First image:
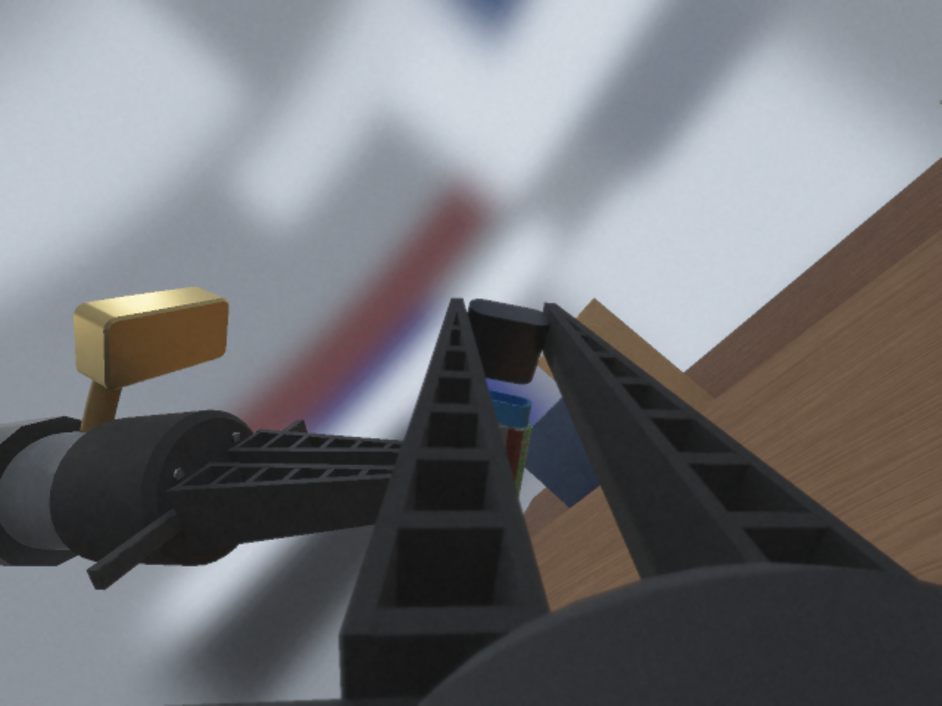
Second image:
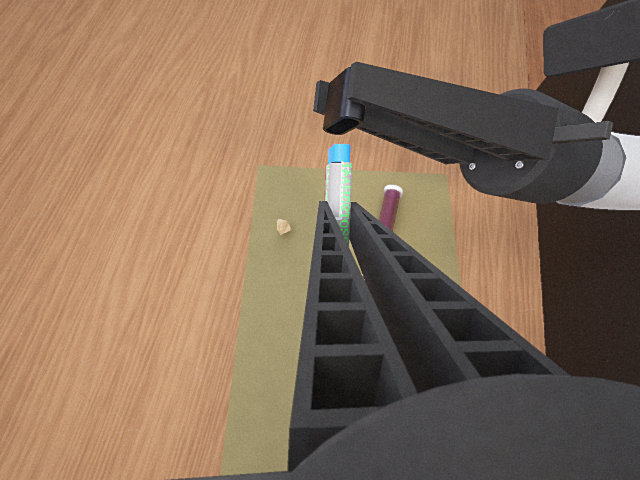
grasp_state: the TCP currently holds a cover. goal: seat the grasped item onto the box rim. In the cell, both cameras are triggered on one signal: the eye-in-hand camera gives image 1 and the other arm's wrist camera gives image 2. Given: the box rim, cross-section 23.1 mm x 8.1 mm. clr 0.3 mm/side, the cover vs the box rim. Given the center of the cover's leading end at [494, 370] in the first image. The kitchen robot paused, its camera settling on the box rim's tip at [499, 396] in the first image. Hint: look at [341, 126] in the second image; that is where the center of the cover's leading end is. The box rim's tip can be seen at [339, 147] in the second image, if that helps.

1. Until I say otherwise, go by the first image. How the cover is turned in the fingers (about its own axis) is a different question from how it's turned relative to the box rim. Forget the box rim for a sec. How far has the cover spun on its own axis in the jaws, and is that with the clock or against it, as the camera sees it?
5 degrees with the clock
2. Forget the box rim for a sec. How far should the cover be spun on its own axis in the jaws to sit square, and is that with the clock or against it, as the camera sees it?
5 degrees against the clock
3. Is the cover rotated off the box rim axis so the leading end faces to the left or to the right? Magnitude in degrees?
6° left
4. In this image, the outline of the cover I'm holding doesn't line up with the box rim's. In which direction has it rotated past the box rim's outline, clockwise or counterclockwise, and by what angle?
Counterclockwise, 17°.
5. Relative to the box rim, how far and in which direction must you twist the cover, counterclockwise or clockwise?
Twist it 17° clockwise.
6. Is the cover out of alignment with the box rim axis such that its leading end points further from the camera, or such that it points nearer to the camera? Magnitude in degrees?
9° further
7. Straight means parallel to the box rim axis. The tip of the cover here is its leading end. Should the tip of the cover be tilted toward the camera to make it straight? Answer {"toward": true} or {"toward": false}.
{"toward": true}
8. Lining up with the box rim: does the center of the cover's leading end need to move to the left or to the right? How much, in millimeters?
3.2 mm right
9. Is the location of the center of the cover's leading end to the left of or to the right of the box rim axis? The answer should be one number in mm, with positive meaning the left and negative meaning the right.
3.2
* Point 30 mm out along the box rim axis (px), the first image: [511, 315]
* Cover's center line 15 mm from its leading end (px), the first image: [504, 333]
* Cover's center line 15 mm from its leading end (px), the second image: [346, 96]
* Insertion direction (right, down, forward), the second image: [-0.03, 0.99, 0.12]
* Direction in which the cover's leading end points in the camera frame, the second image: [-0.14, 0.99, -0.03]
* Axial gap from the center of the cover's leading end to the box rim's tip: 9.4 mm
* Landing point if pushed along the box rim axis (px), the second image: [341, 146]
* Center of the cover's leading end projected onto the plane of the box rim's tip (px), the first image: [490, 395]
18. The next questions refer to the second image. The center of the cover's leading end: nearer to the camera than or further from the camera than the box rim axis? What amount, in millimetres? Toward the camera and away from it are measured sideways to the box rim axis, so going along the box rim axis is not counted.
3.0 mm nearer
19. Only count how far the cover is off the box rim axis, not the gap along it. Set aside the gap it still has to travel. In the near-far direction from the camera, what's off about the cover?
It's too near the camera.
